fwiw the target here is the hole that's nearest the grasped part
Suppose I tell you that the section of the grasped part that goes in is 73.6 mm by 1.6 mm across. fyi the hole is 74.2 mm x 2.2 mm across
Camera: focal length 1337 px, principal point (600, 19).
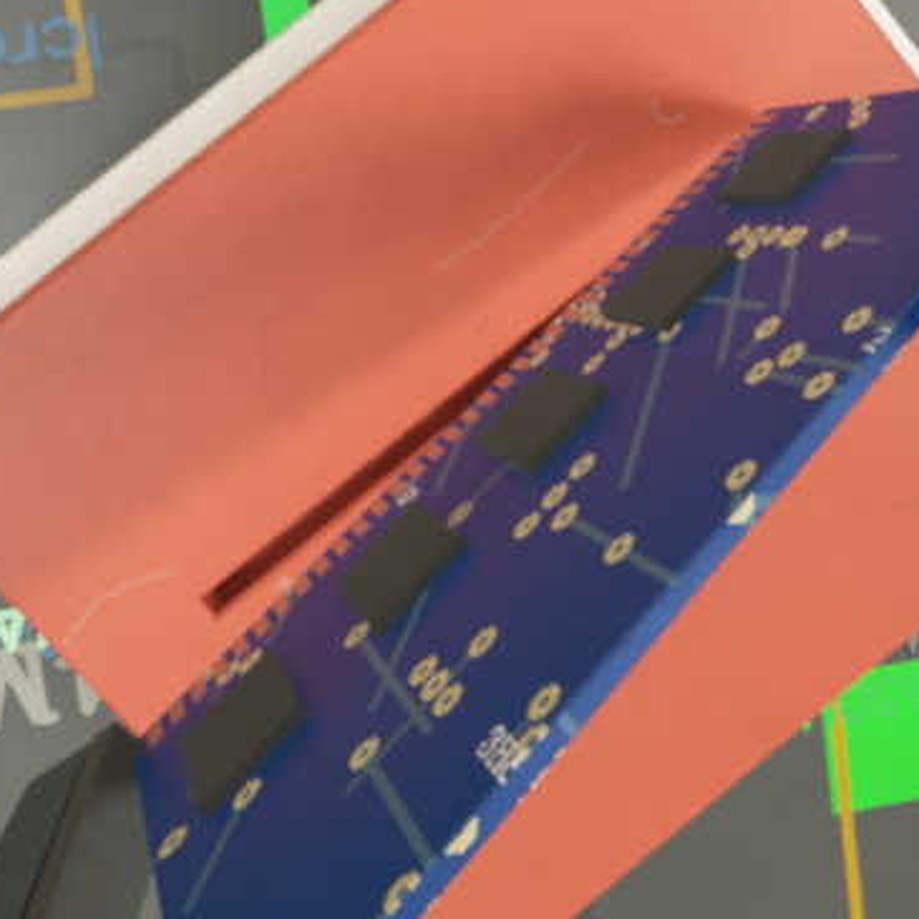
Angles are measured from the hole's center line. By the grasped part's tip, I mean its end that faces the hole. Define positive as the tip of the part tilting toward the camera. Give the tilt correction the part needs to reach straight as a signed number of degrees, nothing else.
11.3
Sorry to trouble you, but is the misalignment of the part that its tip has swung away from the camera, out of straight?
Yes
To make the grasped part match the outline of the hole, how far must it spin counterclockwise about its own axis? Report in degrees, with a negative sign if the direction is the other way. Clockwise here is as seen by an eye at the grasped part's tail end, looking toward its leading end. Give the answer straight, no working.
0.1
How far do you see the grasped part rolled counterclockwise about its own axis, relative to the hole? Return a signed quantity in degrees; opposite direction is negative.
-0.1
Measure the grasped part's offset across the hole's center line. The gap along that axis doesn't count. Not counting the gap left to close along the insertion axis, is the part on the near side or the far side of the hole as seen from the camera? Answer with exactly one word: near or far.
near
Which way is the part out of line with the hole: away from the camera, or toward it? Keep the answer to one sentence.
It is out of line toward the camera.
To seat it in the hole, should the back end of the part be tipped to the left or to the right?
left
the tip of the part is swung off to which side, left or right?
left
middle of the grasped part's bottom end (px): (491, 395)
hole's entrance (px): (508, 364)
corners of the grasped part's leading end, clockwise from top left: (753, 119), (763, 132), (161, 742), (147, 728)
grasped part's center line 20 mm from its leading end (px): (579, 431)
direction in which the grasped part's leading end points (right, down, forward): [-0.39, 0.13, 0.91]
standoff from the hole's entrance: 0.0147 m
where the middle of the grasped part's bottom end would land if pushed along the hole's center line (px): (486, 337)
